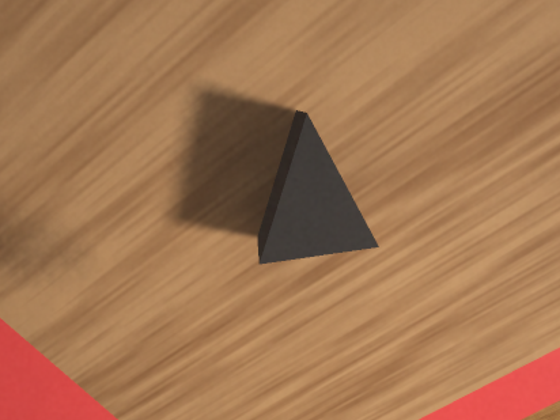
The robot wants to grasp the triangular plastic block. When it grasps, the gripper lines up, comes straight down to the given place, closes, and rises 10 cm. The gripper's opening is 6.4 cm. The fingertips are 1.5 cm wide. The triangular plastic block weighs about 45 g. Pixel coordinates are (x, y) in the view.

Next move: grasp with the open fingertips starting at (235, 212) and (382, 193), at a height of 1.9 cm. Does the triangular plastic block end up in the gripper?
Yes
